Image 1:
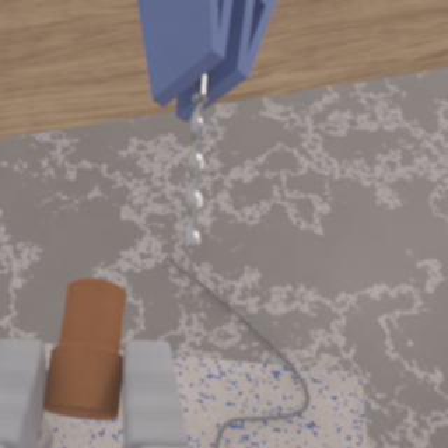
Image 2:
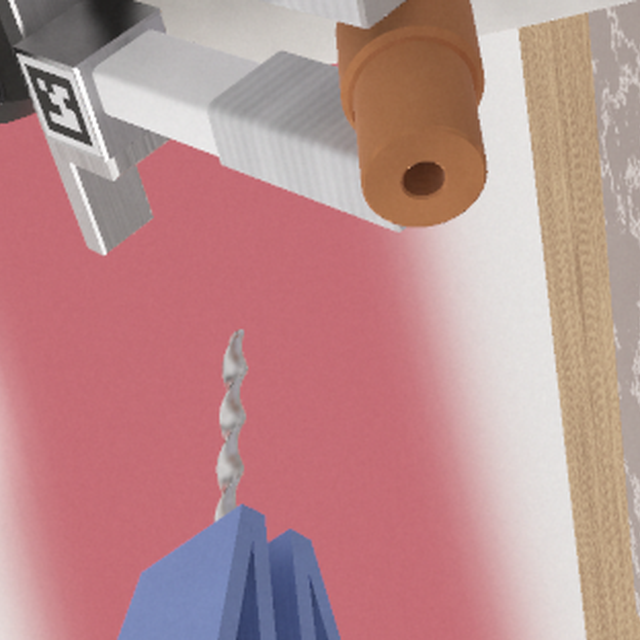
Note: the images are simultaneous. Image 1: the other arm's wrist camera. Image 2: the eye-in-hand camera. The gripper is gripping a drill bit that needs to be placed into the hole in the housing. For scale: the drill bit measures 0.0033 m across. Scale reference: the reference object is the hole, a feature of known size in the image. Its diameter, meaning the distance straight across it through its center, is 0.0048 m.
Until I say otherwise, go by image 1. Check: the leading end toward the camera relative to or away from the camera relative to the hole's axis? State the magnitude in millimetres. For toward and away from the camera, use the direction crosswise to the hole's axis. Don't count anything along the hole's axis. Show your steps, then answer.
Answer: Image 1: leading end at (191, 246), hole at (97, 289)
Image 2: leading end at (236, 337), hole at (424, 180)
Let g be the gap along the axis, d the offset away from image 1's camera, and s the offset to the right in image 1
s ≈ 19.1 mm
In image 1 it looks 10.7 mm out along the axis: 0.93 g - 0.36 d + 0.03 s = 10.7
In image 2 it looks -26.4 mm across the axis (right is positive): 1.0 d = -26.4
Solving: g = 0.7 mm, d = -26.4 mm
Answer: 26.4 mm toward
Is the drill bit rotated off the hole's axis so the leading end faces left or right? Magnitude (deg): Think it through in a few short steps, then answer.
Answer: Leading end at (191, 246)
30 mm back along its center line: (199, 111)
If it were straight, that would be at (202, 115)
The difference has a component of 4.0 px left
At about 4.86 px/mm, that's 4.0 / 4.86 = 0.8 mm
Its rear end leans asin(0.8 / 30) = 2° that way, so its leading end points right
Answer: 2 degrees right
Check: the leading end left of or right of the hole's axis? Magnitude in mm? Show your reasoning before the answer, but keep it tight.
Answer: Leading end at (191, 246), hole at (97, 289)
Gap along the axis ≈ 0.7 mm
Pushed straight in, it lands at (191, 249)
Its miss has a component of 88.1 px right
Scale that way ≈ 4.61 px/mm
Offset = 88.1 / 4.61 = 19.1 mm
Answer: 19.1 mm right
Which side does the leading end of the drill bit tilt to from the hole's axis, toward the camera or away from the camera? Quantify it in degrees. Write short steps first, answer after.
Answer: Leading end at (191, 246)
30 mm back along its center line: (199, 111)
If it were straight, that would be at (202, 115)
The difference has a component of 3.3 px toward the camera
At about 3.54 px/mm, that's 3.3 / 3.54 = 0.9 mm
Its rear end leans asin(0.9 / 30) = 2° that way, so its leading end points away from the camera
Answer: 2 degrees away
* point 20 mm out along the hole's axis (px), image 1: (106, 216)
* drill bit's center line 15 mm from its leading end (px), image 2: (232, 424)
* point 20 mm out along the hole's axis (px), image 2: (440, 305)
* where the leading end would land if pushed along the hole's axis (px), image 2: (236, 333)
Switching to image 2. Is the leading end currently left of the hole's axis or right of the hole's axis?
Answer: left
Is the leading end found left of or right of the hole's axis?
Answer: left
